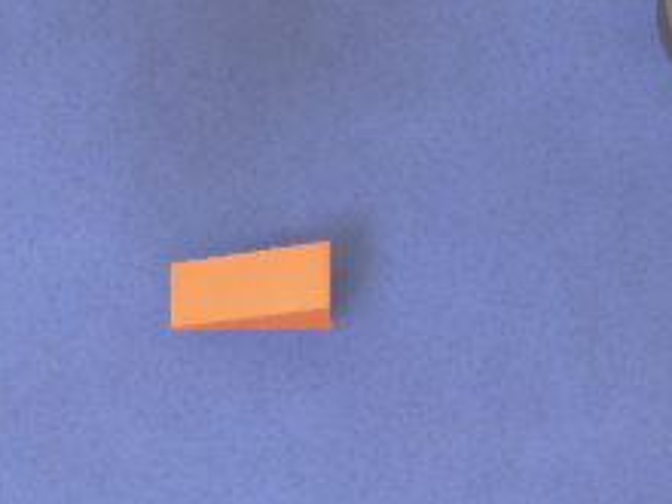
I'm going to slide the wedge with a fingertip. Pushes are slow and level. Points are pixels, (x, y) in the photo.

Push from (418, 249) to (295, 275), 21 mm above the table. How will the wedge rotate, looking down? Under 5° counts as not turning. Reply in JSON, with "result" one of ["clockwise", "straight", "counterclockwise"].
{"result": "straight"}

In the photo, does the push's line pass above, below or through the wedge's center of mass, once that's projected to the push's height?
Through it

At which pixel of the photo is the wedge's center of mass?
(271, 289)
